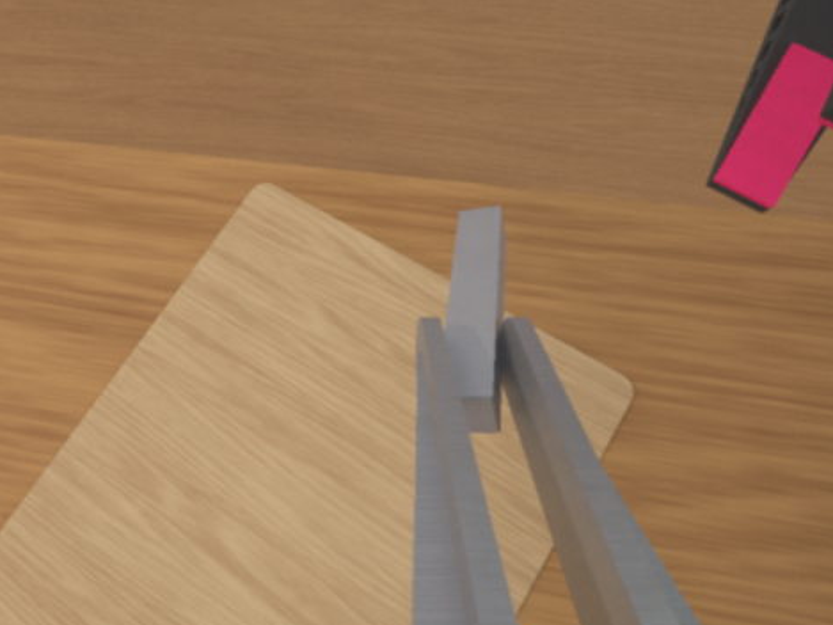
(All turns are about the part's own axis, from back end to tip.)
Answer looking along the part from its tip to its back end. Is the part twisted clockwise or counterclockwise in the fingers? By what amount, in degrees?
Clockwise, 17 degrees
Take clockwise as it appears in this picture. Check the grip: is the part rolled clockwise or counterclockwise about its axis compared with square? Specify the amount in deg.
Counterclockwise, 17 degrees
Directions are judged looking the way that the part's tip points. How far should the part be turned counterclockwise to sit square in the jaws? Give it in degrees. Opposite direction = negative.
-17
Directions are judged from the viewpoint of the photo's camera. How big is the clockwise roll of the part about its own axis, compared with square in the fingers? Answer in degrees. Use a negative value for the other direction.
-17
